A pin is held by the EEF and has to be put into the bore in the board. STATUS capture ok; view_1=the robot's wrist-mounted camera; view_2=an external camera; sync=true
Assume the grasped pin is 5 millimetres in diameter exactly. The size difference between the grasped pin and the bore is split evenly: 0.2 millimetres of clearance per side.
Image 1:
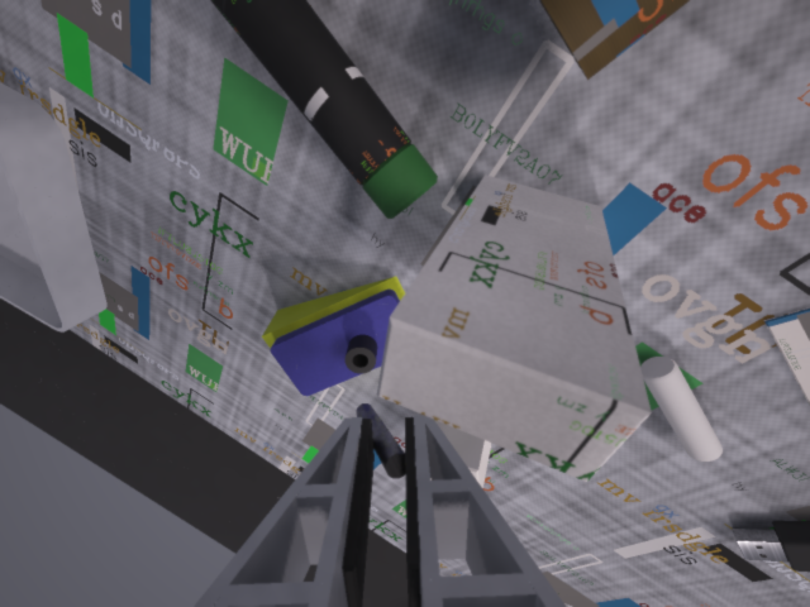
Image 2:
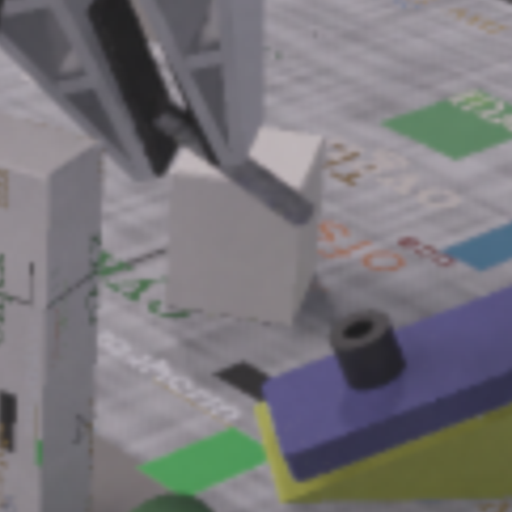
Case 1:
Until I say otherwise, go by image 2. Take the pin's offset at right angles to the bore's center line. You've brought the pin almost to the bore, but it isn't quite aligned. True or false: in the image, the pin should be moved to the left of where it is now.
False

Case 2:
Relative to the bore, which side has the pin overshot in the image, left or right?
Left

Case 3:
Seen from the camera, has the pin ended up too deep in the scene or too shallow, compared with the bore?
Too deep

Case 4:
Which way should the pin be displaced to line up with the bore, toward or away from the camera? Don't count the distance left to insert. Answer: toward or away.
toward

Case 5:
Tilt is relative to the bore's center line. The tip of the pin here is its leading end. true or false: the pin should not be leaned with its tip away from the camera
true
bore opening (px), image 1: (360, 360)
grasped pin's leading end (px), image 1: (364, 411)
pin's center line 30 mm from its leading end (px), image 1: (391, 455)
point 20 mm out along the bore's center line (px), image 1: (353, 399)
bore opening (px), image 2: (358, 329)
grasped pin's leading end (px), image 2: (302, 213)
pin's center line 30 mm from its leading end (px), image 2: (177, 122)
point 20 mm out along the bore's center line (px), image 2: (319, 229)
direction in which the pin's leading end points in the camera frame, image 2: [0.67, 0.43, 0.60]
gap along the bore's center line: 21.6 mm
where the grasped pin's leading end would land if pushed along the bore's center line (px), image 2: (344, 320)
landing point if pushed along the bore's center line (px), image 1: (370, 368)

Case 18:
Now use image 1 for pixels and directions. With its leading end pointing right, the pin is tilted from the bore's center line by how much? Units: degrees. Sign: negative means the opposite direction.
-12

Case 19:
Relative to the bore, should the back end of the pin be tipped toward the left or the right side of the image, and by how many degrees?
Toward the left side, 12 degrees
